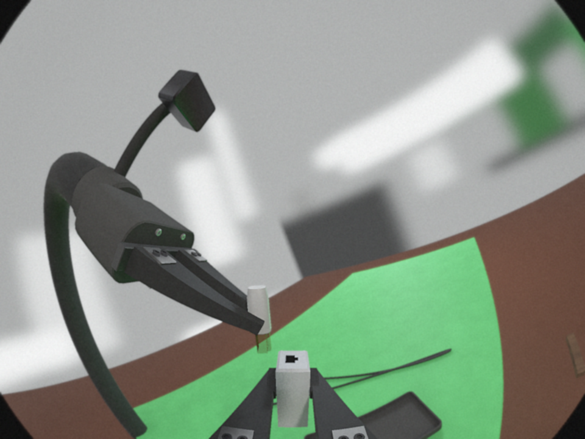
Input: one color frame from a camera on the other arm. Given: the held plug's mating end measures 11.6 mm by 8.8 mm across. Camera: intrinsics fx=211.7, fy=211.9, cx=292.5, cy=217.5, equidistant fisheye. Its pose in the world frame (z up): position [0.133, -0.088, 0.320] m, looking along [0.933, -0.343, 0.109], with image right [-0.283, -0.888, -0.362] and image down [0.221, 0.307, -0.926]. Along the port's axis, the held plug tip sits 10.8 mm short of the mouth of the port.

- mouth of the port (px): [290, 359]
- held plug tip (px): [263, 349]
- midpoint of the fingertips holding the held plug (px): [263, 322]
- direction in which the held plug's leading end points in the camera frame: [0.07, 0.98, -0.16]
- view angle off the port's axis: 59.8°
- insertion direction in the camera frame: [0.00, 0.99, -0.14]
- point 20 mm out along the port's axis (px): [290, 335]
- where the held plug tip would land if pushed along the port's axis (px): [263, 362]

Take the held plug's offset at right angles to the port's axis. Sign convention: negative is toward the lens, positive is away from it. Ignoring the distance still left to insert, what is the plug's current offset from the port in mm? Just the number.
-5.5

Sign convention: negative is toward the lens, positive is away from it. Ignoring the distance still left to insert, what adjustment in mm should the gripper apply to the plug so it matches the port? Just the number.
5.5

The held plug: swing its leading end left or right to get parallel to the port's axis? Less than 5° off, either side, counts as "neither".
neither

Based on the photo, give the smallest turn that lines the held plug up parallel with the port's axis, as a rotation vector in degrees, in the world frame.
[3, -2, -1]

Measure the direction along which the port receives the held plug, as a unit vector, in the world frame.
[0.09, 0.35, -0.93]

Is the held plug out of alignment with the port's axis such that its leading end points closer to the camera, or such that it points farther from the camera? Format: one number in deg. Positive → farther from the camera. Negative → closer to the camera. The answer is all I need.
-1.7
